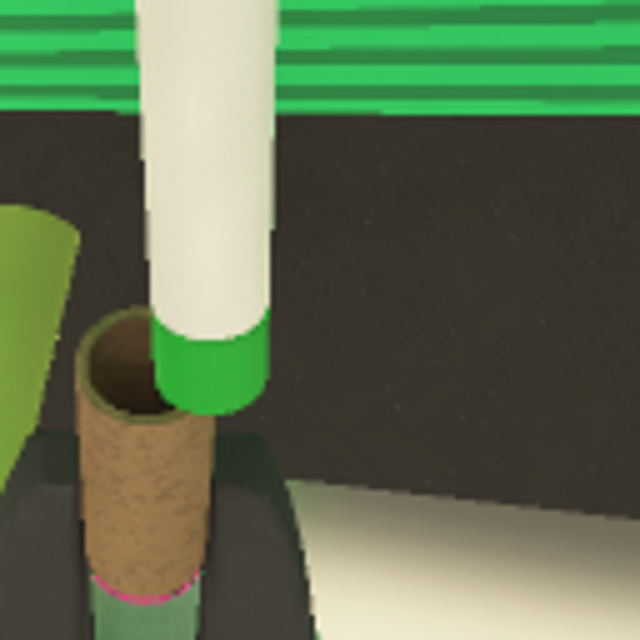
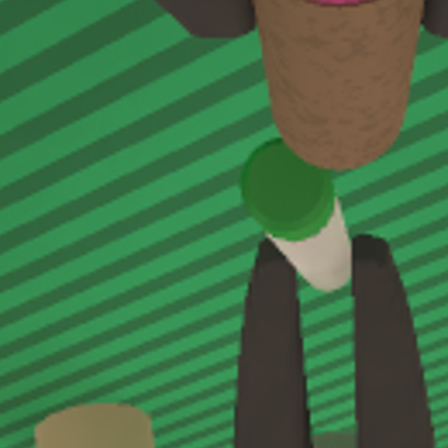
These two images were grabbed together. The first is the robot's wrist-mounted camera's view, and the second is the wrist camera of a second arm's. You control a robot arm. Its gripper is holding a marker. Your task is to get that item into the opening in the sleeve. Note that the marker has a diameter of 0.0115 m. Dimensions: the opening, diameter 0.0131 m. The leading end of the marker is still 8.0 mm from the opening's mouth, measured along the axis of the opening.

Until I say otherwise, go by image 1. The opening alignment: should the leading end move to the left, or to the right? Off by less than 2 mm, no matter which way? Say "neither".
Left
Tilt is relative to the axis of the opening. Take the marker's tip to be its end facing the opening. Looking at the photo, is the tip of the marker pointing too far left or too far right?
It's pointing too far right.
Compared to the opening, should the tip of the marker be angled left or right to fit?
Left.
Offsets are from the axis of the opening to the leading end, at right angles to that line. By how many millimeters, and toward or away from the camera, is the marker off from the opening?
6.8 mm toward the camera.
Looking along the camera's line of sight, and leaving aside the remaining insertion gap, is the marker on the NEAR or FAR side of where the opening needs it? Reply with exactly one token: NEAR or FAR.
NEAR
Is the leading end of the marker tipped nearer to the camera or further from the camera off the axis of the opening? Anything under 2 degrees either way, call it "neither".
Nearer
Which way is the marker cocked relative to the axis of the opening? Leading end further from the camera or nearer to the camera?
Nearer
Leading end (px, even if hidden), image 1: (210, 378)
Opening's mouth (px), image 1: (146, 364)
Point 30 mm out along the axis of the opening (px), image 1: (147, 184)
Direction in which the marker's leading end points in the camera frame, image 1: [0.02, 0.70, 0.72]
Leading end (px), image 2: (285, 183)
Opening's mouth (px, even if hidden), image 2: (338, 102)
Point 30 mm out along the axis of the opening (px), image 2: (338, 180)
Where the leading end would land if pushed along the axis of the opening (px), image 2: (281, 162)
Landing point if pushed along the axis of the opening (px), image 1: (208, 420)
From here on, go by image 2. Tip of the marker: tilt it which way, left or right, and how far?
3° to the right
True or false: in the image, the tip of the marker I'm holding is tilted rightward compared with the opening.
False
